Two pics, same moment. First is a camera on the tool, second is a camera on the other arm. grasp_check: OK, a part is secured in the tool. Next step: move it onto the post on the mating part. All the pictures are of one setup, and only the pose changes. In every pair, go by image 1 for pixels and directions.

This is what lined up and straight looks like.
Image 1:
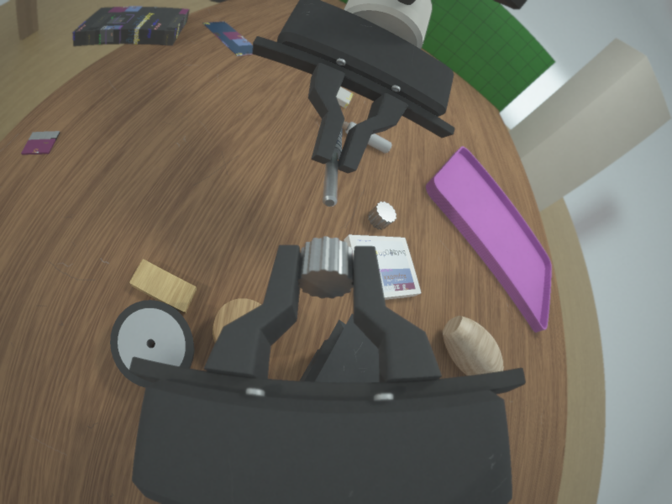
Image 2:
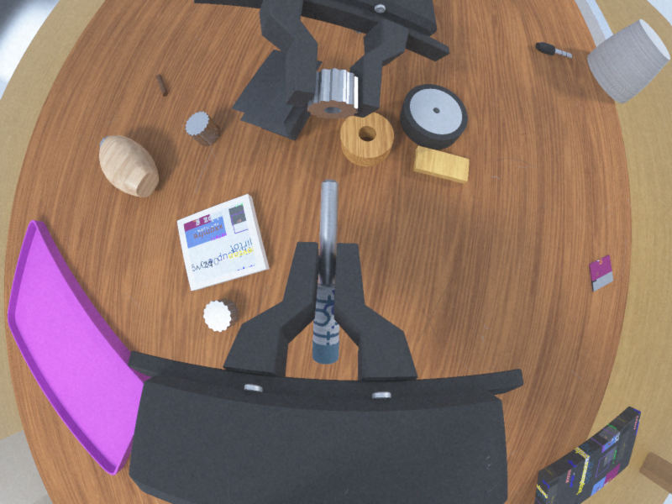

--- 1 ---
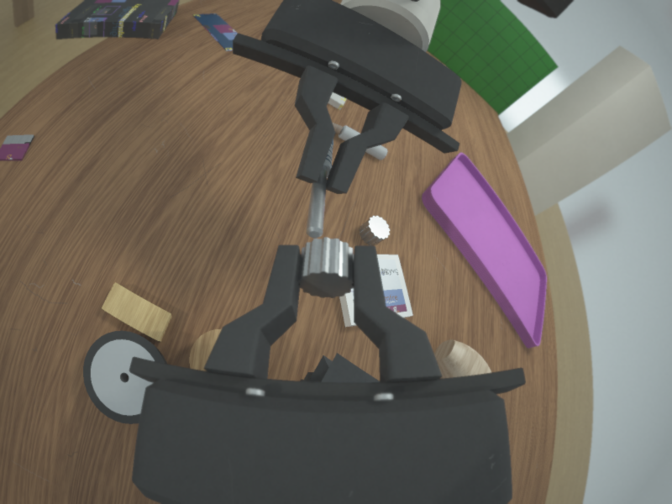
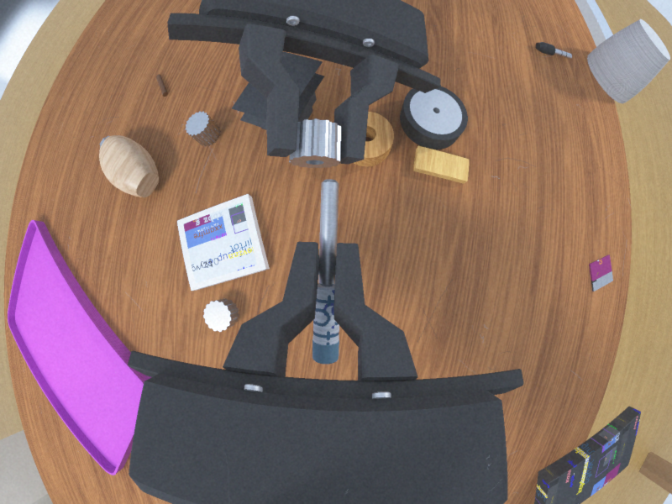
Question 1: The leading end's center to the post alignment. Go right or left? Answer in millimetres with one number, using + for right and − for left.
-5.7

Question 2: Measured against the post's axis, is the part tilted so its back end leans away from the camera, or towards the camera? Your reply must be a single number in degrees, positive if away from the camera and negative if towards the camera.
2

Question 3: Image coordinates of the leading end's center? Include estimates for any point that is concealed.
(327, 253)

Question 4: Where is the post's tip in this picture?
(314, 234)

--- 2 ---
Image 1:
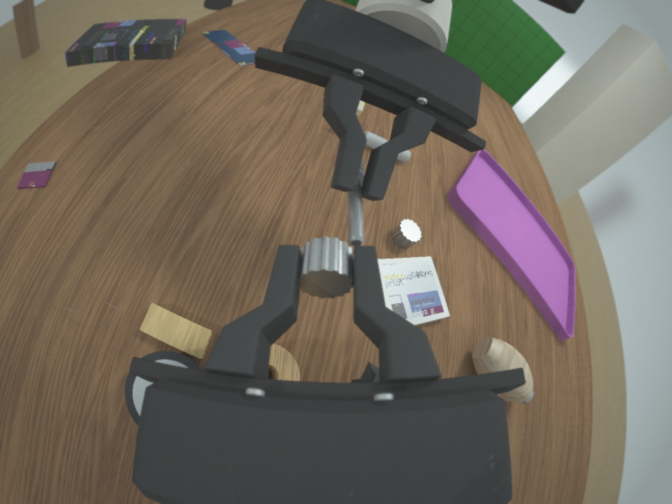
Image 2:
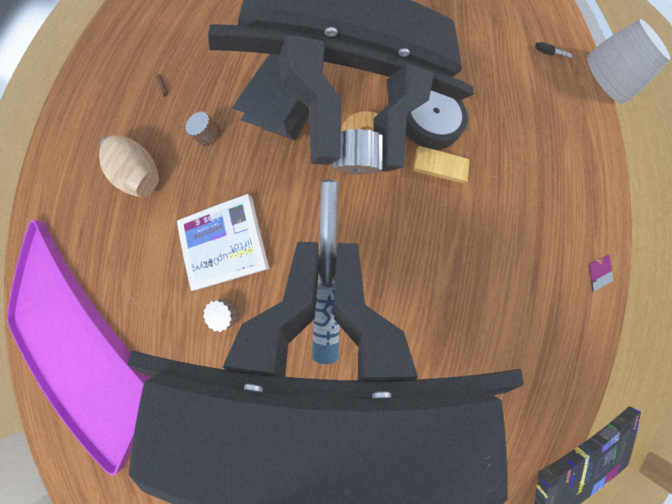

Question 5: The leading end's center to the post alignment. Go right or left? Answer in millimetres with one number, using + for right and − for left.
11.5

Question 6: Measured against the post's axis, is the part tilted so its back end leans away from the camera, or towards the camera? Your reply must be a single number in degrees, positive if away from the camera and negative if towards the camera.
0

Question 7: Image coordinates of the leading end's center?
(327, 253)

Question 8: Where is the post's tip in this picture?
(356, 243)
